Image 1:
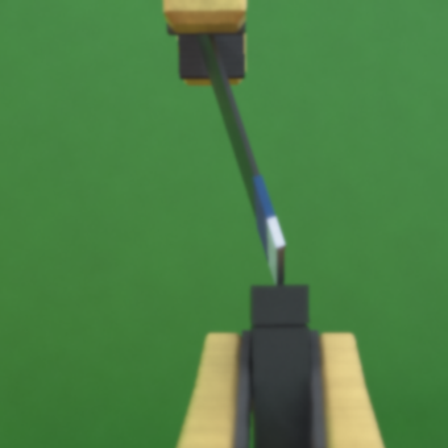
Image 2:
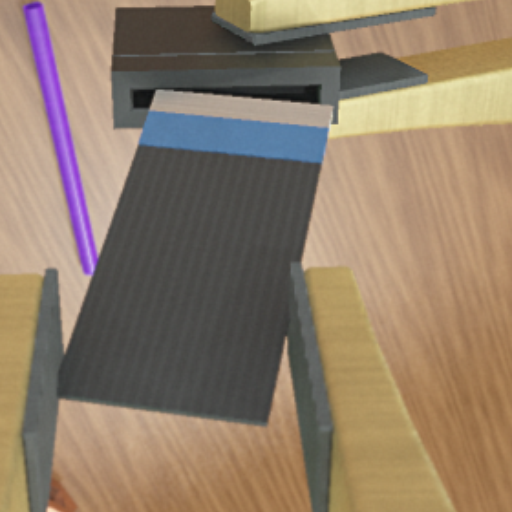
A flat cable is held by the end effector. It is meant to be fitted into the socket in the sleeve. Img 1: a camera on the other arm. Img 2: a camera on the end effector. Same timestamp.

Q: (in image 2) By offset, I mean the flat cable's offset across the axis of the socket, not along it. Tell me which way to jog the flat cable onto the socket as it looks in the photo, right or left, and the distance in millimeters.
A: Left, 2.1 millimeters
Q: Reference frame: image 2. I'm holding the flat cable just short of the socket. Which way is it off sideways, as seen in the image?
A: Right.
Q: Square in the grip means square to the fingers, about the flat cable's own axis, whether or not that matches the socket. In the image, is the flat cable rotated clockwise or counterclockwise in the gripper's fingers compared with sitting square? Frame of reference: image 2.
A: counterclockwise
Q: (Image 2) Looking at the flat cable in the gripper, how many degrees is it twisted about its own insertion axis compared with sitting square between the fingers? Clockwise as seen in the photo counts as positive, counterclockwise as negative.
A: -1.9°
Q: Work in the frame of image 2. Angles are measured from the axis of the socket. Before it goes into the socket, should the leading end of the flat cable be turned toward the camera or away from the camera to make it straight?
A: away
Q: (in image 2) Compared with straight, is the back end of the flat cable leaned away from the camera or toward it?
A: Away from the camera
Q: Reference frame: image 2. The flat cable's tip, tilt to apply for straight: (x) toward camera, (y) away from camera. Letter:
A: y
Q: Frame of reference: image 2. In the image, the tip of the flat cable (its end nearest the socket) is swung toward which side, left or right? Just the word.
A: right
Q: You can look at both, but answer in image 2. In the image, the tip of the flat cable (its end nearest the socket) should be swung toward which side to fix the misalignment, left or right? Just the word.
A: left
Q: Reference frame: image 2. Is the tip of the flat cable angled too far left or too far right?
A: Too far right
